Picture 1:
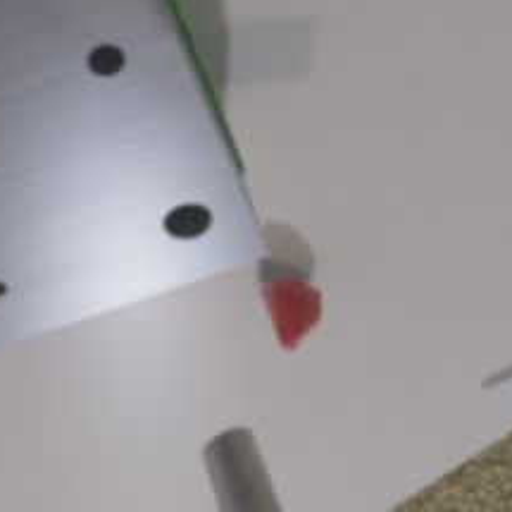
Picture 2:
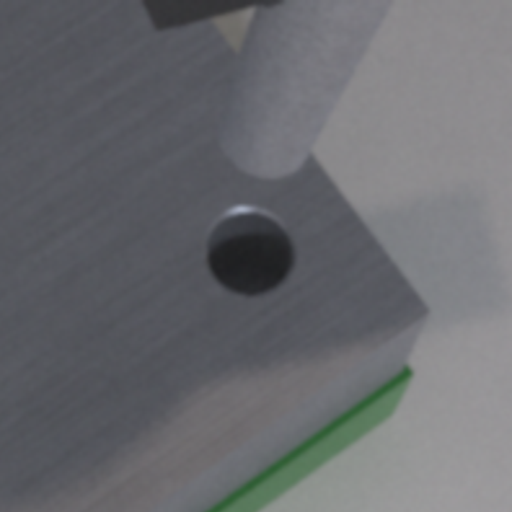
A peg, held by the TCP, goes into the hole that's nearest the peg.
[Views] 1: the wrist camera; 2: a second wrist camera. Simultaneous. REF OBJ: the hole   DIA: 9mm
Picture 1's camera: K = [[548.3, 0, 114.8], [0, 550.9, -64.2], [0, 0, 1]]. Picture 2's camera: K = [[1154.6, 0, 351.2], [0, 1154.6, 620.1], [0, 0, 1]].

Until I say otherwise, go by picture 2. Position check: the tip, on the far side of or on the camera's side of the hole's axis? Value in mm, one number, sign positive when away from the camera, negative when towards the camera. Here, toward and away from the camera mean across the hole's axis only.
-4
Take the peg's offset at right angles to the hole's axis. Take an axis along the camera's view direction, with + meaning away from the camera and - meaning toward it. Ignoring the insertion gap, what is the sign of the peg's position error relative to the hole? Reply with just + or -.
-
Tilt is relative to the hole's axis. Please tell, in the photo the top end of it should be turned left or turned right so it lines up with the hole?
left
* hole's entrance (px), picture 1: (187, 221)
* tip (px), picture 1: (227, 443)
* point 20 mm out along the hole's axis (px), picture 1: (212, 334)
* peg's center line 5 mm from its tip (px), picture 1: (243, 490)
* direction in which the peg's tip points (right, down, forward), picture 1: [-0.25, -0.42, 0.87]
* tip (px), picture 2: (263, 130)
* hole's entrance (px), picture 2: (249, 251)
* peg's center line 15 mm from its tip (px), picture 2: (316, 16)
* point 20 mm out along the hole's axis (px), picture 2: (253, 157)
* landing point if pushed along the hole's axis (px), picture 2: (255, 287)
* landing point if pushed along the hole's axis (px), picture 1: (184, 236)
